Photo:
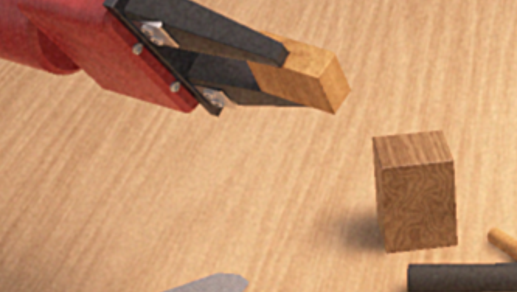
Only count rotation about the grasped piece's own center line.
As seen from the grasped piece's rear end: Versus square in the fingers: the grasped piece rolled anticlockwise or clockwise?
anticlockwise

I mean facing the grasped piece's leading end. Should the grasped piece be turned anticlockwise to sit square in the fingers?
yes

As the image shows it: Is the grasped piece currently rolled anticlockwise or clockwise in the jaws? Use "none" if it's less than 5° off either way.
clockwise

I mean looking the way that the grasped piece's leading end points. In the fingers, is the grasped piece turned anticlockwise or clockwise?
anticlockwise
